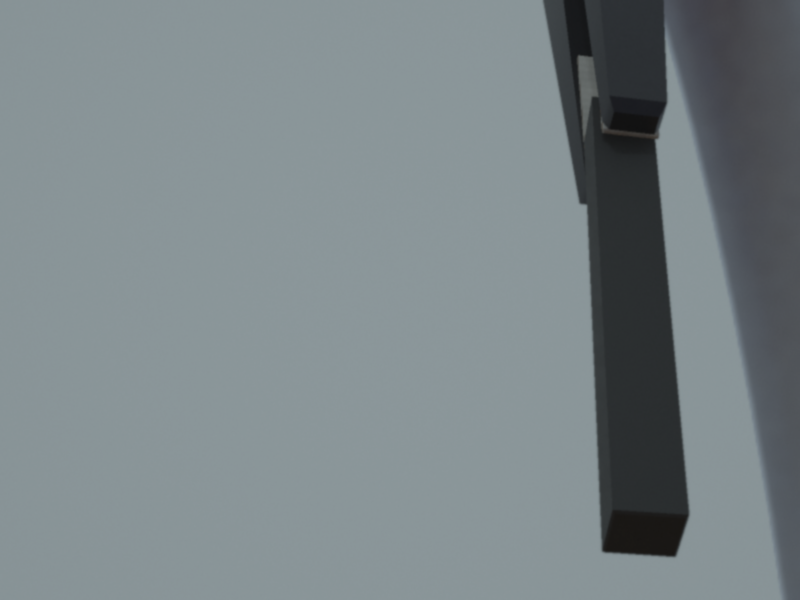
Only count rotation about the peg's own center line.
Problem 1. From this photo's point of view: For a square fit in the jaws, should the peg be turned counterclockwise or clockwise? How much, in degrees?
4.5° clockwise
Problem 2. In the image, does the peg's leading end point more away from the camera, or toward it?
toward
